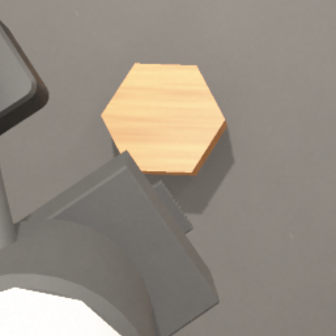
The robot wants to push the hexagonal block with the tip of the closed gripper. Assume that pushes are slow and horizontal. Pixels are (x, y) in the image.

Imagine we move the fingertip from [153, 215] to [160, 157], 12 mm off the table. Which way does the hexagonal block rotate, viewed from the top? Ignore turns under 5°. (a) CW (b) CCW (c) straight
c
